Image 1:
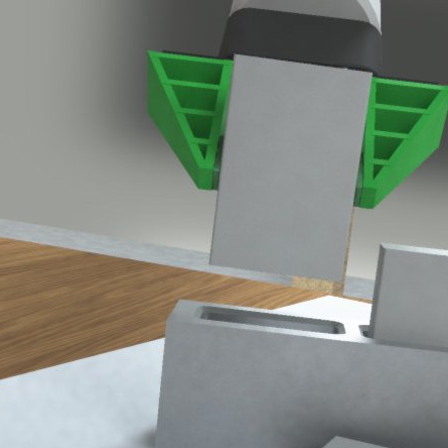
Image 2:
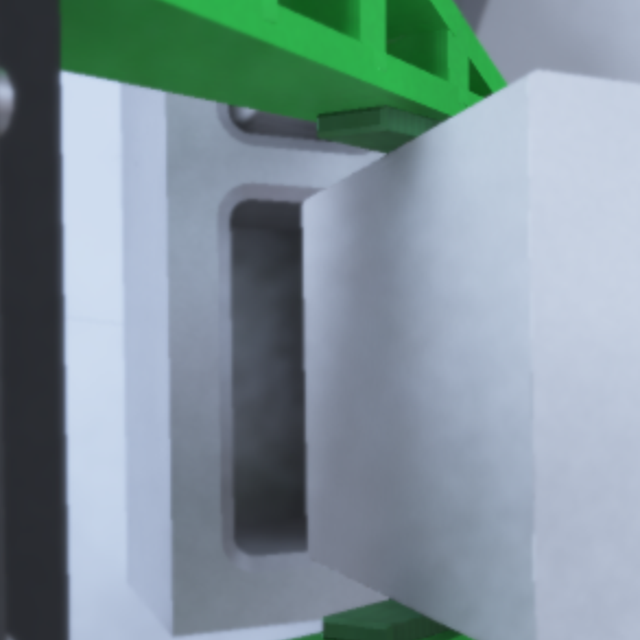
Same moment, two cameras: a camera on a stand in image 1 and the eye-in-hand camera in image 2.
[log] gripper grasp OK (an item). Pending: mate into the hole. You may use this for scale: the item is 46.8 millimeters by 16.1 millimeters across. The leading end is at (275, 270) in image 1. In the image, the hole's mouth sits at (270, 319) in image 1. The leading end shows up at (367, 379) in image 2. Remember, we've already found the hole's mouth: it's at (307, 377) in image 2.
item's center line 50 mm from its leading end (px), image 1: (294, 128)
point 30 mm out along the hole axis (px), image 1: (279, 238)
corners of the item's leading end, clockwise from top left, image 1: (212, 258), (339, 275), (341, 282), (208, 264)
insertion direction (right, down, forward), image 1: [-0.11, 0.97, 0.20]
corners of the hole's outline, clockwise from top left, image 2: (232, 195), (375, 205), (378, 547), (236, 560)
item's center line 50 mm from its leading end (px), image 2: (518, 375)
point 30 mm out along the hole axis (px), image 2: (371, 379)
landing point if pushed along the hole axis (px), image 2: (328, 378)
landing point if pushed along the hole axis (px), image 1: (269, 321)

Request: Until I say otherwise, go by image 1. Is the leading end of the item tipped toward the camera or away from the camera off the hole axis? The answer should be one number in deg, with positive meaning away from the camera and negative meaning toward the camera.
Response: -1

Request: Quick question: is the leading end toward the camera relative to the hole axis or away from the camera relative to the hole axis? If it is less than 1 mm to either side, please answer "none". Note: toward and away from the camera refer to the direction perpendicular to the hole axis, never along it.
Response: toward

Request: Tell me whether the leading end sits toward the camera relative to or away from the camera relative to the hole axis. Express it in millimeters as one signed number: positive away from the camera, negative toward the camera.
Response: -3.0

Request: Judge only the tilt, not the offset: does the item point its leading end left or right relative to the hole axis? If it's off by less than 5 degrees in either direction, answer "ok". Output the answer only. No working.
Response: ok

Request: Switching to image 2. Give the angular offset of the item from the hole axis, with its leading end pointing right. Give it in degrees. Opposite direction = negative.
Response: 1

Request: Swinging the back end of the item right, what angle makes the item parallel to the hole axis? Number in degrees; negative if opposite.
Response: 1

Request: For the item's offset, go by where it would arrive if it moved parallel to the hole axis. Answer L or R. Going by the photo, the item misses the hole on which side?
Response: R

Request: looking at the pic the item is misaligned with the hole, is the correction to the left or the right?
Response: to the left
